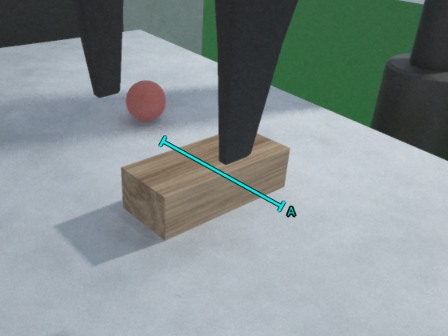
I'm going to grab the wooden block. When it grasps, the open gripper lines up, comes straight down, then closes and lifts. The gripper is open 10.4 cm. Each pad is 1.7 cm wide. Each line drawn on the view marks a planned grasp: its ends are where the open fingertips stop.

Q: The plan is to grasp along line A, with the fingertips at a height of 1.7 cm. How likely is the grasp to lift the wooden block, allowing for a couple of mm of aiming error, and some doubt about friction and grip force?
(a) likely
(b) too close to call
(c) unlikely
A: a
